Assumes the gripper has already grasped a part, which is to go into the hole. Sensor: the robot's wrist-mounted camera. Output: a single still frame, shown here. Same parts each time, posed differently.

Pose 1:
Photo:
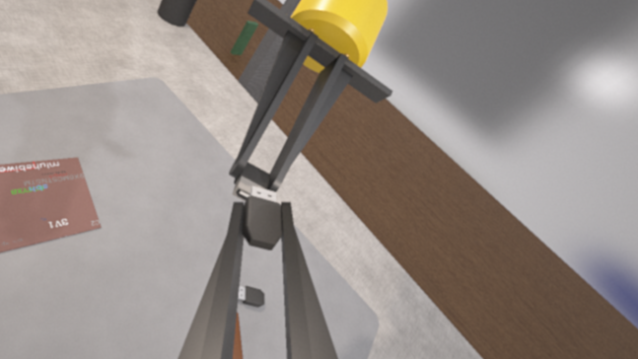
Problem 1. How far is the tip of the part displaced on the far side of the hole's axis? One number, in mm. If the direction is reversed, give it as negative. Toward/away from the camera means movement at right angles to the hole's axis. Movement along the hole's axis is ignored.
-21.4
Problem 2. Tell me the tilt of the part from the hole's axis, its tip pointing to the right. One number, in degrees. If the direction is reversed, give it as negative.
-8
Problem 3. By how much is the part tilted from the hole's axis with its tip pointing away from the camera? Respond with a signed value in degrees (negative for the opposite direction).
+2
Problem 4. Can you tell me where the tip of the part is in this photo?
(262, 191)
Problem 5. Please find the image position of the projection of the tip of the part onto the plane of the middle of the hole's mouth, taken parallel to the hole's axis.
(266, 176)
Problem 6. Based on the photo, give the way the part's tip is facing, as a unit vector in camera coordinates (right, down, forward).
[0.00, -0.57, 0.82]

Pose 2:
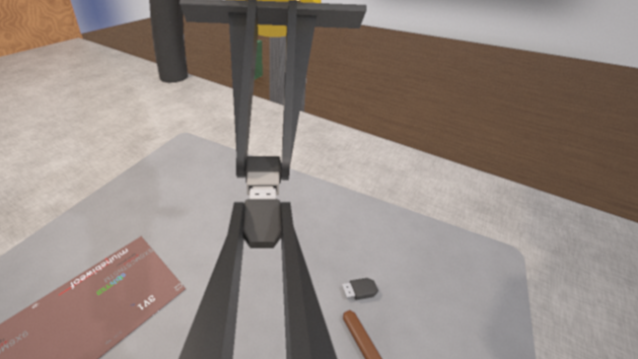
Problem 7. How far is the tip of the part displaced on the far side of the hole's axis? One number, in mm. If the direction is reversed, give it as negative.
0.0
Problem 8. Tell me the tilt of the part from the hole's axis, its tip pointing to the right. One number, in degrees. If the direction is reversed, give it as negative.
0
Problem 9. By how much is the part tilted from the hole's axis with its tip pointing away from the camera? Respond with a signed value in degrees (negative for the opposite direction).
0
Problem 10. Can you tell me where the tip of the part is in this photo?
(262, 191)
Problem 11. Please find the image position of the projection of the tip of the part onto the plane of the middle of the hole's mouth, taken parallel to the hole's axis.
(262, 189)
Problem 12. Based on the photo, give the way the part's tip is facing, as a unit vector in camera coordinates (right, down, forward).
[0.00, -0.57, 0.82]

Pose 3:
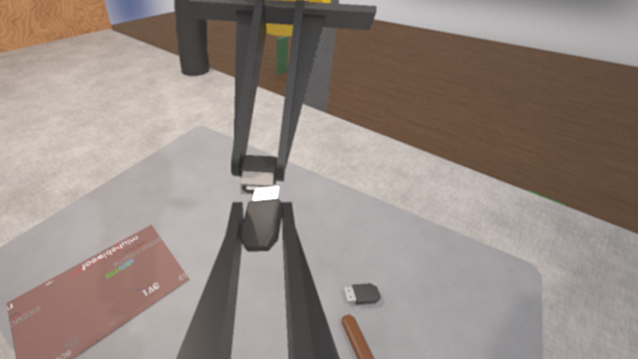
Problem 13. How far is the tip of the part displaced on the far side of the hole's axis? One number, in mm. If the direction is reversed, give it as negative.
-3.2
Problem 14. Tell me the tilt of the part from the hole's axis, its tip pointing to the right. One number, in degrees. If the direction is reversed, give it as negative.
+4
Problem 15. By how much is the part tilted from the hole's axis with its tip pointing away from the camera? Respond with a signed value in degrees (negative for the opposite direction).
-8
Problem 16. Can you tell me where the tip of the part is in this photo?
(268, 190)
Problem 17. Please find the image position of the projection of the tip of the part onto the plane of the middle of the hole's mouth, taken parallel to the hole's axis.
(268, 187)
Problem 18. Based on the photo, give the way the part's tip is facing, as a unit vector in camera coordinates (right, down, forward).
[0.17, -0.67, 0.72]

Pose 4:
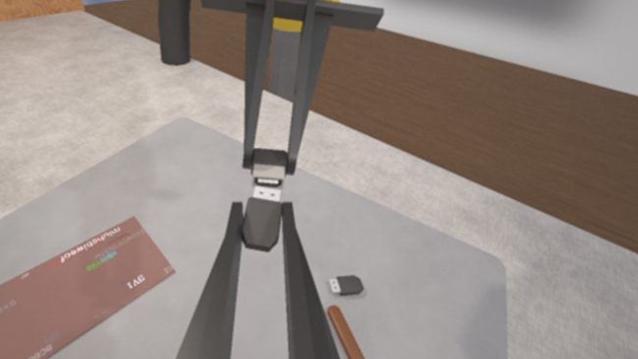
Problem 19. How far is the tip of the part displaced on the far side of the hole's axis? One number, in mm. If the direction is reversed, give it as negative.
+0.1
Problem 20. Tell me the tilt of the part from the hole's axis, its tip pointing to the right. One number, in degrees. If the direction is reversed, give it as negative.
+6
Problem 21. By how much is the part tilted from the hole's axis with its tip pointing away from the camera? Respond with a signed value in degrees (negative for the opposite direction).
-4
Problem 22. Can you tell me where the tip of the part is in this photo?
(267, 190)
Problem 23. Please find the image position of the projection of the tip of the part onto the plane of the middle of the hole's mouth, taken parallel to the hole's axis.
(268, 182)
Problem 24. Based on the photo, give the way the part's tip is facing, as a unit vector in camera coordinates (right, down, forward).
[0.14, -0.64, 0.76]

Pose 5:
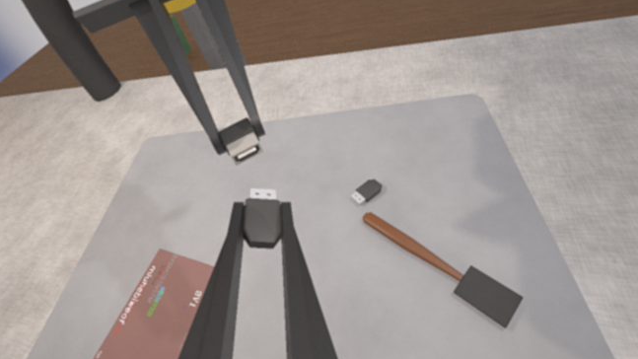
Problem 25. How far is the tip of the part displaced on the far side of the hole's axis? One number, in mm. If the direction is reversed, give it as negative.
+12.1
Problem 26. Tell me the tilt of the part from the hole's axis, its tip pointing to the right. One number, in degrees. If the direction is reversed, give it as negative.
+19
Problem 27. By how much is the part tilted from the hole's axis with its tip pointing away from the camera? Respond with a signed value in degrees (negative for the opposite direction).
+11
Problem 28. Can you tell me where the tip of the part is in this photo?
(262, 191)
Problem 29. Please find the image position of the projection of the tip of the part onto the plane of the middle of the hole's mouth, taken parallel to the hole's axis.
(251, 167)
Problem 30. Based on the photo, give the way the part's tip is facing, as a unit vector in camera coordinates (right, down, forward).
[0.00, -0.57, 0.82]
